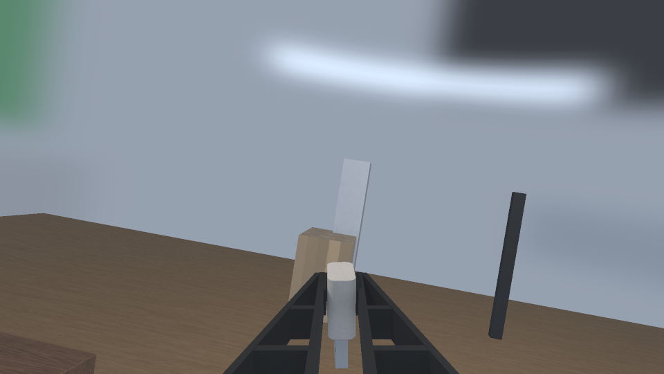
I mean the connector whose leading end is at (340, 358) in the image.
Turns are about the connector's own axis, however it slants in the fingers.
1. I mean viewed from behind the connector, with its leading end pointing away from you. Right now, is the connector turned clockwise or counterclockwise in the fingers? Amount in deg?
Counterclockwise, 3°

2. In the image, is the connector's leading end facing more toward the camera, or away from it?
Away
